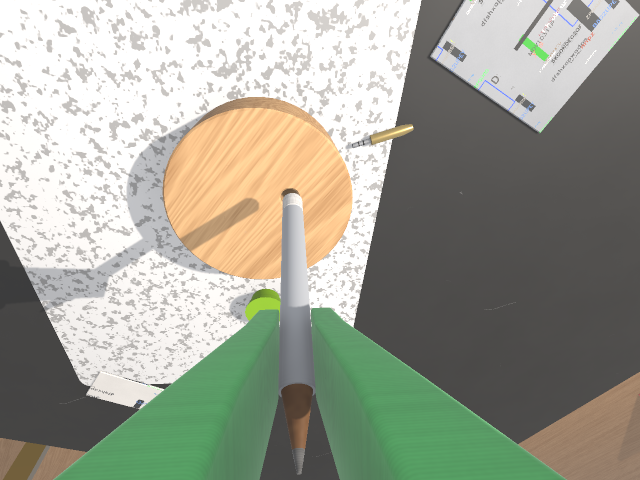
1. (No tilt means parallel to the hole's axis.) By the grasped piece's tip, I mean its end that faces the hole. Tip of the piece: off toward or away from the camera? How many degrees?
Toward, 6°
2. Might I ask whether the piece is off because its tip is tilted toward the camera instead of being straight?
Yes
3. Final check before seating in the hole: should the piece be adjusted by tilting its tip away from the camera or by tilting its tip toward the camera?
It should be adjusted by tilting its tip 6° away from the camera.
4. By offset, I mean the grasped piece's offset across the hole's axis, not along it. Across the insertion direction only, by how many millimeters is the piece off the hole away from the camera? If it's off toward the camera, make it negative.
-10 mm
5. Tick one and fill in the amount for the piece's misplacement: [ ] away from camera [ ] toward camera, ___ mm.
Toward camera, 10 mm
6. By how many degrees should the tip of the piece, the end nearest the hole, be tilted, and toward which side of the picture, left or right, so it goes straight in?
2° to the left
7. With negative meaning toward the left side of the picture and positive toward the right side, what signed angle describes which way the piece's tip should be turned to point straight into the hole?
-2°
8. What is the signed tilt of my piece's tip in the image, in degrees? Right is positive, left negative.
2°
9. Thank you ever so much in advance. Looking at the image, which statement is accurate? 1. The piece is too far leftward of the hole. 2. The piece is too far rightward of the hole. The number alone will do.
2
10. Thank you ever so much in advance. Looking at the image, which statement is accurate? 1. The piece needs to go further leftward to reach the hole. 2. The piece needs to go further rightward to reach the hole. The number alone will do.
1
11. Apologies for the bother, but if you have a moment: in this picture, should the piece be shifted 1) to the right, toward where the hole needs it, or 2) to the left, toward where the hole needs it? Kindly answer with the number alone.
2
